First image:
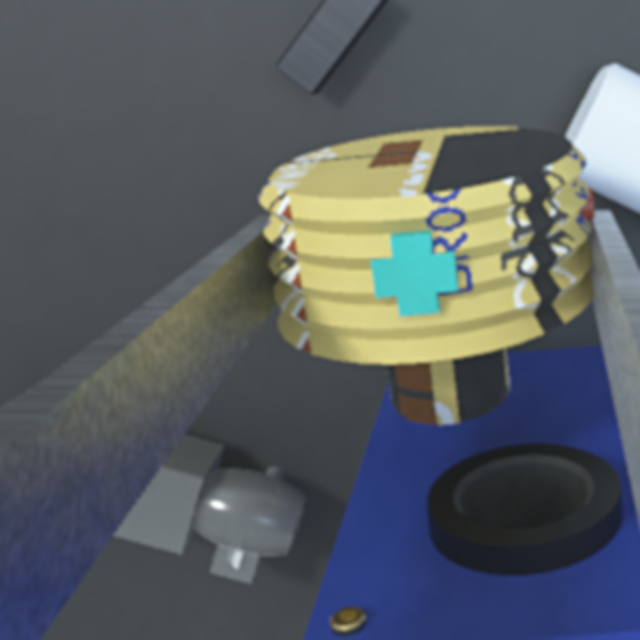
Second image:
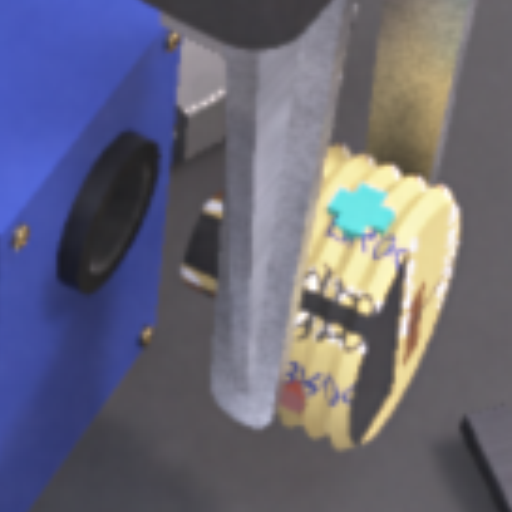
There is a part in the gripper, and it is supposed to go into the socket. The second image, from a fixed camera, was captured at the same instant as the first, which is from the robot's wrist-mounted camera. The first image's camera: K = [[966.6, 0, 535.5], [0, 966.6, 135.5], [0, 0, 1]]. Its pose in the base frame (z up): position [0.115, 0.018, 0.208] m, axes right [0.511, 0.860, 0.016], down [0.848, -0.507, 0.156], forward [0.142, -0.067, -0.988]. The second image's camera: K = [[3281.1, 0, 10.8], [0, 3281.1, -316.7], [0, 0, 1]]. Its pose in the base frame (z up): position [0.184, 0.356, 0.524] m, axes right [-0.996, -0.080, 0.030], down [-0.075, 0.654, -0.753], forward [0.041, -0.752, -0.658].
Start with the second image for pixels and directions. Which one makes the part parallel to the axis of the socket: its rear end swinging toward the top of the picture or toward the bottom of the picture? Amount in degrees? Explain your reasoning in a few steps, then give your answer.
Leading end at [205, 237]
30 mm back along its center line: [356, 302]
If it were straight, that would be at [355, 308]
The difference has a component of 5.9 px toward the top of the picture
At about 5.71 px/mm, that's 5.9 / 5.71 = 1.0 mm
Its rear end leans asin(1.0 / 30) = 2° that way, so its leading end points toward the bottom of the picture
Final answer: Down, 2°
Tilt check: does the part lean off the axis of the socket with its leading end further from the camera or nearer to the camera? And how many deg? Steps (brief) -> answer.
If it were straight, the part would be seen about 75° from end-on
It's seen about 74° from end-on
Its rear end leans 75 - 74 = 1° nearer to the camera, so its leading end points further from the camera
Final answer: Further, 1°
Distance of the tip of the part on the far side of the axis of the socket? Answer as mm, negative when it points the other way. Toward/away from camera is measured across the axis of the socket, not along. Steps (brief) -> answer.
The second image: leading end at [205, 237], socket at [120, 217]
The first image: leading end at [451, 396], socket at [523, 489]
Let g be the gap along the axis, d the offset away from the second image's camera, and s the offset downward in the second image
s ≈ -3.5 mm
In the second image it looks 15.4 mm out along the axis: 0.96 g + 0.28 d = 15.4
In the first image it looks -10.3 mm across the axis (right is positive): -0.57 d + 0.82 s = -10.3
Solving: g = 12.2 mm, d = 13.0 mm
Final answer: 13.0
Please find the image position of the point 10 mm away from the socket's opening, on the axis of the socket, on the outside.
[169, 241]
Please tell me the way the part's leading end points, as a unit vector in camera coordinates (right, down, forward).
[-0.86, -0.32, 0.39]
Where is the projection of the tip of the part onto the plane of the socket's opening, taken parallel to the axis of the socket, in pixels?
[146, 208]
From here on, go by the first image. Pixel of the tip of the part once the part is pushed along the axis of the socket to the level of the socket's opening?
[457, 467]
